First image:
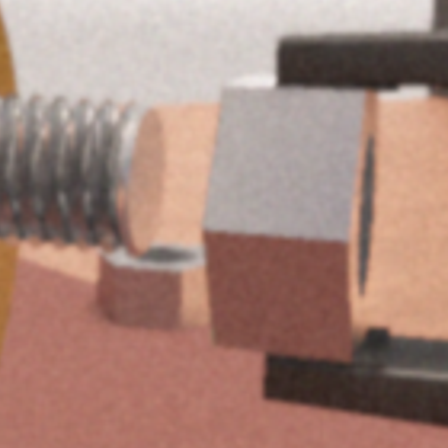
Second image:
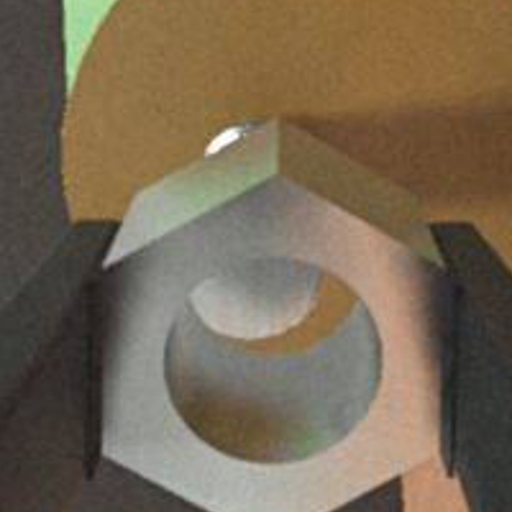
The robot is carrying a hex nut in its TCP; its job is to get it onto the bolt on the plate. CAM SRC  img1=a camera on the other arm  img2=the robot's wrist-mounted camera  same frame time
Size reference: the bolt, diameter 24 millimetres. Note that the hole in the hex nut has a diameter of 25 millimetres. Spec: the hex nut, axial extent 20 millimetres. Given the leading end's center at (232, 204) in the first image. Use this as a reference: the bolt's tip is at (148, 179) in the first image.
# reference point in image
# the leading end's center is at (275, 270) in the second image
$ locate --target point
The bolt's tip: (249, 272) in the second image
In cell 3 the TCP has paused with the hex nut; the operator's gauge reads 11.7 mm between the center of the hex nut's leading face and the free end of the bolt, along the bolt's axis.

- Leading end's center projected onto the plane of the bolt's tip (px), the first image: (158, 199)

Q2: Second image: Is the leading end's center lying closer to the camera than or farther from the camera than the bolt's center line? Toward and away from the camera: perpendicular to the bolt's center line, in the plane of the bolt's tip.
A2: Closer

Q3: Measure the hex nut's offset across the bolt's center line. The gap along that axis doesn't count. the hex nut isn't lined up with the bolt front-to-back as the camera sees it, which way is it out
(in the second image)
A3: forward, toward the camera
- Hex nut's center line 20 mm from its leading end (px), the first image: (364, 215)
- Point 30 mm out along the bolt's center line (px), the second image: (239, 404)
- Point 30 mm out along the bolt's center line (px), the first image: (348, 194)
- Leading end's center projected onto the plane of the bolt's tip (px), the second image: (275, 231)

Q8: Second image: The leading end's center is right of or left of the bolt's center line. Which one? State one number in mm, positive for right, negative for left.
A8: 3.7

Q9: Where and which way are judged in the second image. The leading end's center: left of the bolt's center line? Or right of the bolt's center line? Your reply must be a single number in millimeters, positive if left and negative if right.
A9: -3.7
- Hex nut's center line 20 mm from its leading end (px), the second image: (273, 360)

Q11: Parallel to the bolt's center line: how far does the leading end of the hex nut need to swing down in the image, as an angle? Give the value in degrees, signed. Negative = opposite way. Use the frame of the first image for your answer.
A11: 0
